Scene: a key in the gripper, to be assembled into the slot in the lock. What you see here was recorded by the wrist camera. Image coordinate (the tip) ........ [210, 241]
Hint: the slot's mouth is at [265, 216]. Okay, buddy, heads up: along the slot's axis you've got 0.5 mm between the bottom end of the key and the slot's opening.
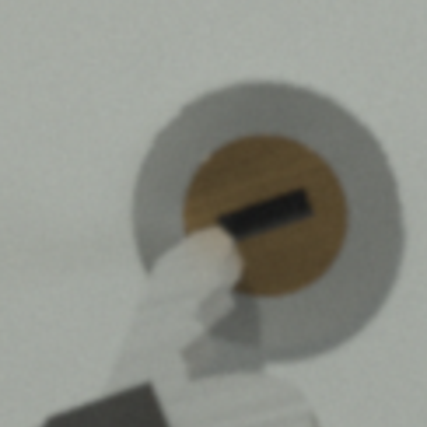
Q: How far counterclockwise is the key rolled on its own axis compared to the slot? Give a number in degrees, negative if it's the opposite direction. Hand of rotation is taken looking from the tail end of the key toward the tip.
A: 0
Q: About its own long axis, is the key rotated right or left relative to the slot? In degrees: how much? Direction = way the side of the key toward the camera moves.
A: 0 degrees
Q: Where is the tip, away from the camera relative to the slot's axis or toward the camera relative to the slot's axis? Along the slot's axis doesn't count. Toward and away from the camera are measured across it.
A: Away
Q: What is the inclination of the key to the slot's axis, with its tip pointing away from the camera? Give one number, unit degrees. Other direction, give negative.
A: -15
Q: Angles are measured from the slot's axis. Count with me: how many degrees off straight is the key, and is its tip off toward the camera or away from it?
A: 15 degrees, toward the camera.
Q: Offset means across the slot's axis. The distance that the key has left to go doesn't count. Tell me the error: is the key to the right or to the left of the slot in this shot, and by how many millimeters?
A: To the left, 3.6 millimeters
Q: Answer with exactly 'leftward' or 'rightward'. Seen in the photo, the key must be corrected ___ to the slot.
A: rightward
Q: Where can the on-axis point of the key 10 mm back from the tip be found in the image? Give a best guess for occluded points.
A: [185, 310]
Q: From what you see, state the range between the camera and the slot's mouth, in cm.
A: 12.9 cm
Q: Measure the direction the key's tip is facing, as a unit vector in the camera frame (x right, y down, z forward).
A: [0.16, -0.31, 0.94]
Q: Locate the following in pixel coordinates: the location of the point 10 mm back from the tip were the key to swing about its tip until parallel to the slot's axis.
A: [197, 278]
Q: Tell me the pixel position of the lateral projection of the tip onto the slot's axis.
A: [264, 217]
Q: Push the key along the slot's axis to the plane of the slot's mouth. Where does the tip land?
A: [210, 240]
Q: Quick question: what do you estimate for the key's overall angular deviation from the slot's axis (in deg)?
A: 15
